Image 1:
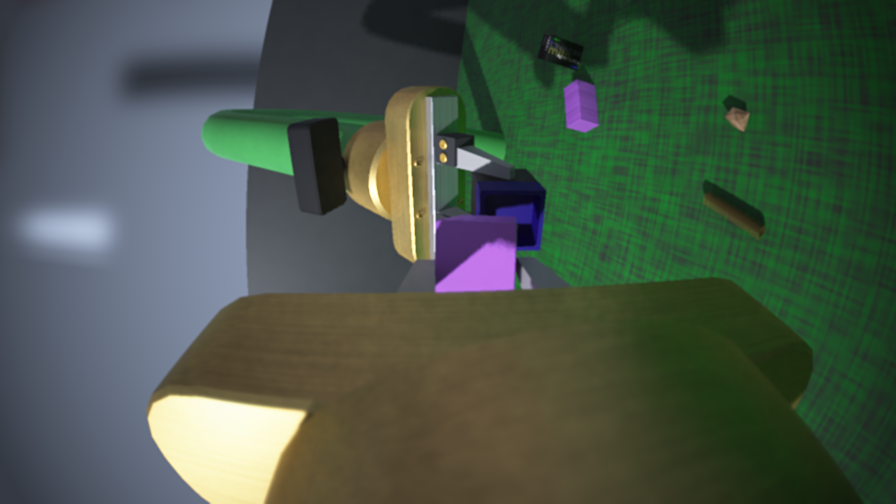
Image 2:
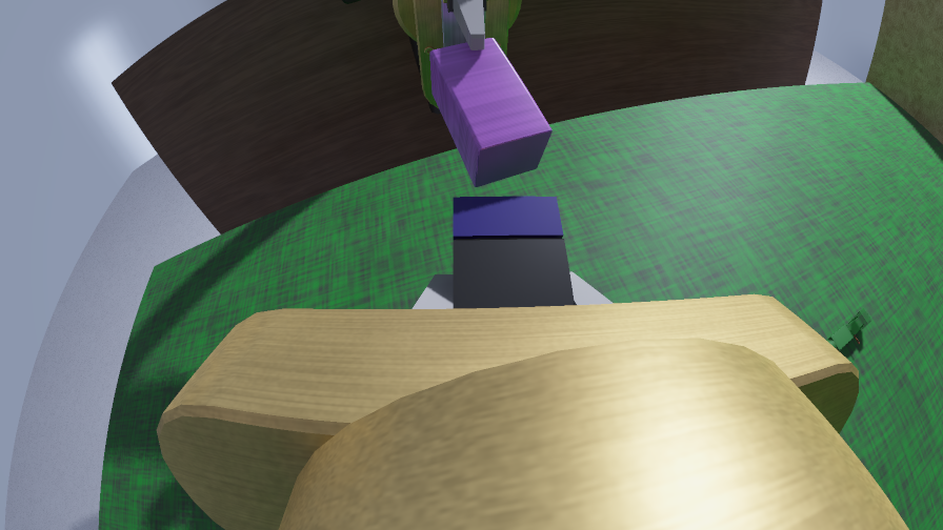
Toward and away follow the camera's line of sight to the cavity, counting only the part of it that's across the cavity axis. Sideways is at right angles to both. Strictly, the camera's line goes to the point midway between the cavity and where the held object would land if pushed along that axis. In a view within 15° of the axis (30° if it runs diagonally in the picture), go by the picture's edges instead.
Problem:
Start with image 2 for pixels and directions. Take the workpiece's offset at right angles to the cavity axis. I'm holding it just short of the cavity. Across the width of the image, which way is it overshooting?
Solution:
To the right.
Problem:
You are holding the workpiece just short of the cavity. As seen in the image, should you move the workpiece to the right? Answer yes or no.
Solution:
No
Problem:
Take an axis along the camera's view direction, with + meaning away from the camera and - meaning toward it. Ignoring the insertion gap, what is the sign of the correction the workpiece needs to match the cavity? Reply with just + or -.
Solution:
+
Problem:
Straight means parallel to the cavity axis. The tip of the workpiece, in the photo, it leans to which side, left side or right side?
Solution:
right
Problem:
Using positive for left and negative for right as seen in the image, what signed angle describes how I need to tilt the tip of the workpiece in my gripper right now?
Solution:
18°
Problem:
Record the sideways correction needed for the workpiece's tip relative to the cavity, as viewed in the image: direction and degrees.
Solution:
Left, 18°
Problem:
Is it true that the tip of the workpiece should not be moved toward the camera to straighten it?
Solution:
No
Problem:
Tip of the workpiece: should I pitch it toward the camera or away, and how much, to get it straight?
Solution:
Toward, 16°
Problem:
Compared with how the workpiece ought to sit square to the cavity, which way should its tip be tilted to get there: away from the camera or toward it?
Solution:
Toward it
